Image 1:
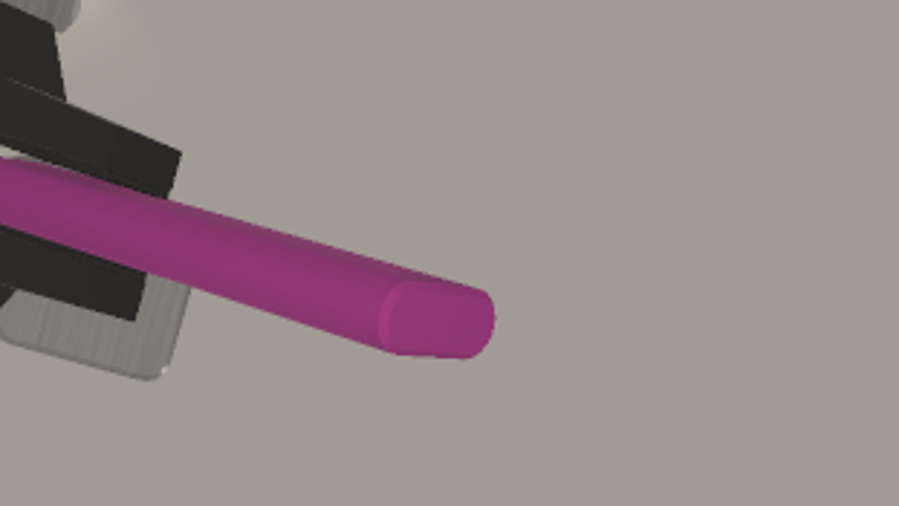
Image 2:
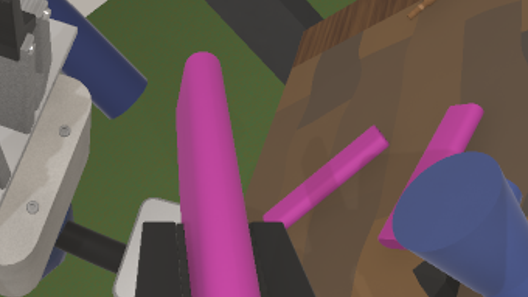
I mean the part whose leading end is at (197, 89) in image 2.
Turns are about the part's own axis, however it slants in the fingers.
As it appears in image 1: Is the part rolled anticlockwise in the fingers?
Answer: Yes
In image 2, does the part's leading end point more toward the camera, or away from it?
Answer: Away
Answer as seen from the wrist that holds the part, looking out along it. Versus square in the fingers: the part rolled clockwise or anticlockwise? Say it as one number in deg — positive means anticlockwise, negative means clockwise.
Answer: -9
